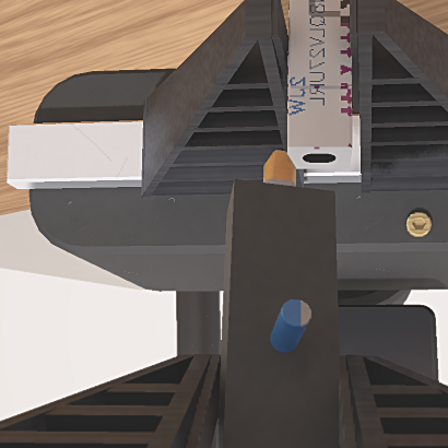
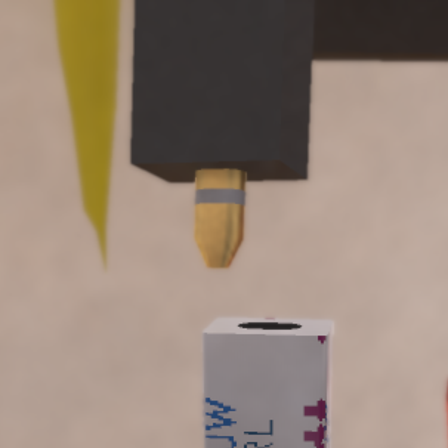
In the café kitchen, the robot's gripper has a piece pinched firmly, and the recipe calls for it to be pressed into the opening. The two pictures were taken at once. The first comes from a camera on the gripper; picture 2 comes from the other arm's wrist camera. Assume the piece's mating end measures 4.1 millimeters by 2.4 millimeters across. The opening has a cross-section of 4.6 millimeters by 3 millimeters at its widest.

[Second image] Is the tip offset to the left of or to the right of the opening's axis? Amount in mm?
3.8 mm left
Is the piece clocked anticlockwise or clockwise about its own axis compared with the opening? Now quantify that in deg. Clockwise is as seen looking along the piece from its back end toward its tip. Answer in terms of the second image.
12° clockwise
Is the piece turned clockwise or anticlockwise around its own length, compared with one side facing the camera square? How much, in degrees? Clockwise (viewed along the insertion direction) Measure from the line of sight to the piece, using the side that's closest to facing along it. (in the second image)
22° clockwise
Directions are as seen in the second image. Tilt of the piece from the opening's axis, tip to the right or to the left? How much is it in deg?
2° left
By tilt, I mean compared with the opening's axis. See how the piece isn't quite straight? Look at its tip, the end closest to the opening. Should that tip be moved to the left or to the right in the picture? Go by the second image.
Right
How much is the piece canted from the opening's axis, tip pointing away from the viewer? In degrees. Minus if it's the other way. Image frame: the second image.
-13
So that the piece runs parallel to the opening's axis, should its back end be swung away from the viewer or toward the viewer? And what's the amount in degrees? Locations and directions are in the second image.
13° toward
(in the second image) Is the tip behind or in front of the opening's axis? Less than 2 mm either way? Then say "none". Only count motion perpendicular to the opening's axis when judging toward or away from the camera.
Behind
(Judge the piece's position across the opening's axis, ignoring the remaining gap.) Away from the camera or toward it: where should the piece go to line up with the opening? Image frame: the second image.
Toward it
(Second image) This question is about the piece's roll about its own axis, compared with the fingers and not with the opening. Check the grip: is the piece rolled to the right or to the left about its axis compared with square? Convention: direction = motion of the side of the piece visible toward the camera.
Left
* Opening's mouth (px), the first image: (319, 158)
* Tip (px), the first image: (280, 153)
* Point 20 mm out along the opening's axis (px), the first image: (318, 299)
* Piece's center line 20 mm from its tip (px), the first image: (278, 295)
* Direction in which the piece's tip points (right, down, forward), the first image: [0.00, -0.91, 0.42]
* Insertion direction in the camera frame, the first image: [0.01, -0.98, 0.20]
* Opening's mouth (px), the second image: (269, 325)
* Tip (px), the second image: (217, 268)
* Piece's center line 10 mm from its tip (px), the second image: (222, 138)
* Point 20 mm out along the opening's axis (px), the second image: (270, 24)
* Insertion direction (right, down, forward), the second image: [-0.01, 0.96, 0.28]
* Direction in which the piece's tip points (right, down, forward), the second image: [-0.04, 1.00, 0.06]
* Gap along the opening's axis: 3.1 mm
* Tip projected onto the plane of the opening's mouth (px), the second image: (218, 307)
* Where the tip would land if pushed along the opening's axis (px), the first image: (280, 130)
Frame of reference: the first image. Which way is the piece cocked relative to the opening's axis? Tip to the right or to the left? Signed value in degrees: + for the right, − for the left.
0
